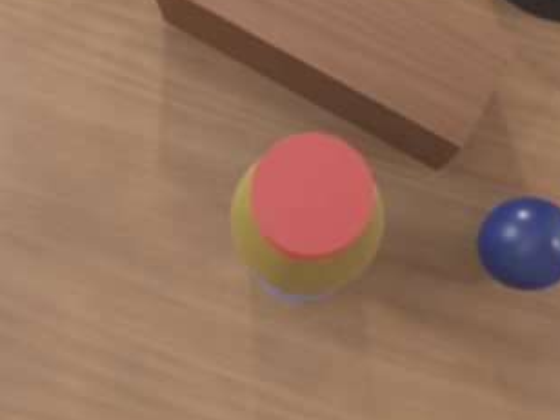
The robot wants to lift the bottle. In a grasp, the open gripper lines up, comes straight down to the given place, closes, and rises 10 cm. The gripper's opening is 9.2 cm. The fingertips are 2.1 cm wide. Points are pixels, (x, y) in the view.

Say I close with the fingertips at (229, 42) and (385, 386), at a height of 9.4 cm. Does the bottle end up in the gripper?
Yes
